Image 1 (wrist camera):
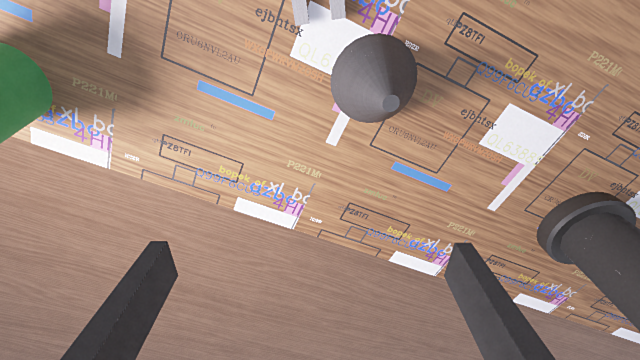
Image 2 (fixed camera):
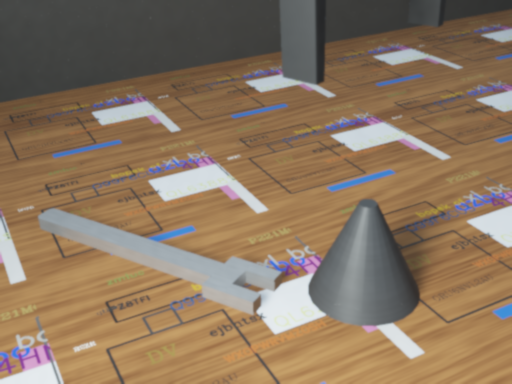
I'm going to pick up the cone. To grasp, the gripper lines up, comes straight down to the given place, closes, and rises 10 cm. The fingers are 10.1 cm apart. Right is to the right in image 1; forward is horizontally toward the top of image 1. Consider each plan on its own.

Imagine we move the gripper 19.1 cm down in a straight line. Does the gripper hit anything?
Yes.

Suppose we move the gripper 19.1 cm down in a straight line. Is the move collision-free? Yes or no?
No
